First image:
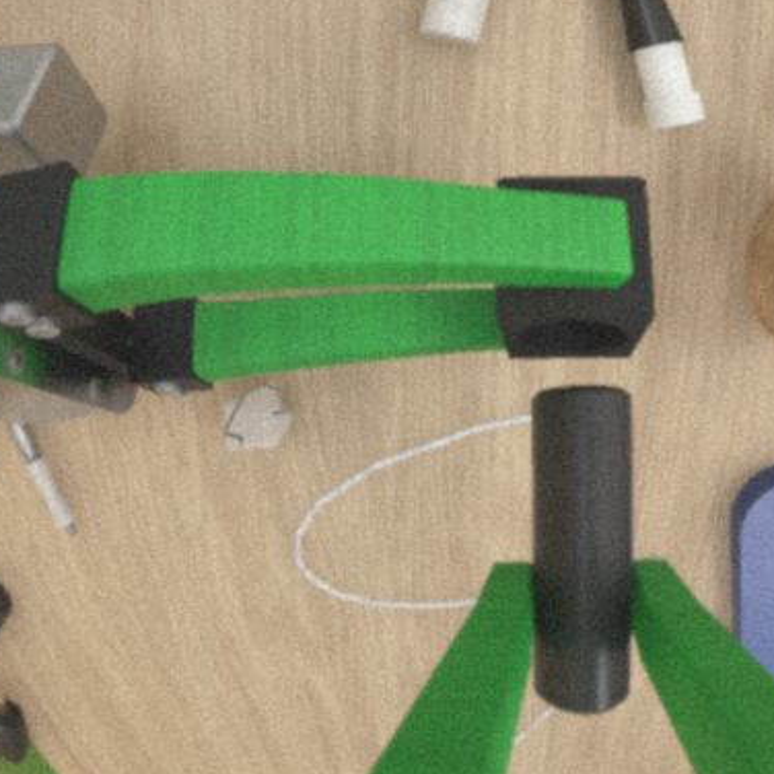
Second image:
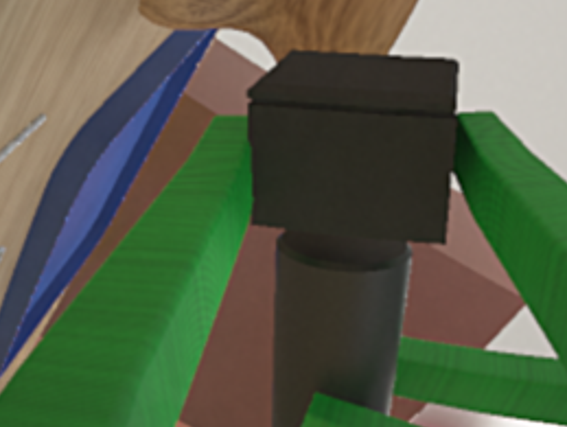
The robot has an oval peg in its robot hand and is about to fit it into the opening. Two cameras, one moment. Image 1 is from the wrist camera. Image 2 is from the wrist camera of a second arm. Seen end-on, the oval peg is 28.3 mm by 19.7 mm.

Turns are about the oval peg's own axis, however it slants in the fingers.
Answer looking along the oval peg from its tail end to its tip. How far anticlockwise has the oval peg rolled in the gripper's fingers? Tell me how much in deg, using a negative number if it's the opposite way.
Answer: -5
